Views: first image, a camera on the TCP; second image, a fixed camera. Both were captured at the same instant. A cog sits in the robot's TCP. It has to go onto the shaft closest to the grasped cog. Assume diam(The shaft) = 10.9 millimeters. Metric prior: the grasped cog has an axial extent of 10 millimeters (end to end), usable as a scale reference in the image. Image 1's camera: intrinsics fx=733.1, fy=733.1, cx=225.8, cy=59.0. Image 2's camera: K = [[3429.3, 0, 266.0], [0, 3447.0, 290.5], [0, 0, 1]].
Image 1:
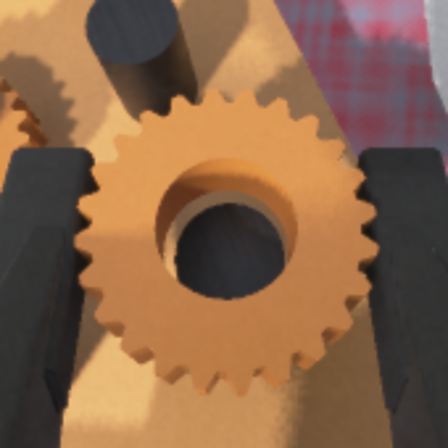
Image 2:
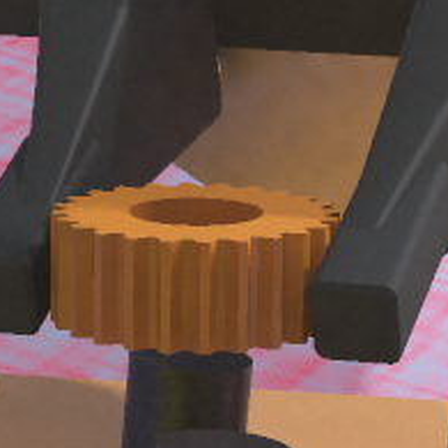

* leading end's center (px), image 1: [226, 251]
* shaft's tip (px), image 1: [229, 257]
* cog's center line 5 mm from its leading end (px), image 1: [226, 238]
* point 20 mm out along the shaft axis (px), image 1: [209, 207]
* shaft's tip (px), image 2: [191, 356]
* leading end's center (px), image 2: [194, 319]
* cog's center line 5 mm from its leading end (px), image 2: [195, 263]
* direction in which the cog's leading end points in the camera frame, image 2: [-0.02, 0.97, 0.23]
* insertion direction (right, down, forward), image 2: [-0.09, 0.97, 0.22]
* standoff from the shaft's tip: 3.3 mm
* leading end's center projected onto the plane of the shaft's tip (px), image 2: [191, 356]
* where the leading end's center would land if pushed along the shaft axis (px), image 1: [229, 257]

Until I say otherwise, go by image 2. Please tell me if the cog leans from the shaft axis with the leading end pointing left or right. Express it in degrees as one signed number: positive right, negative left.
4
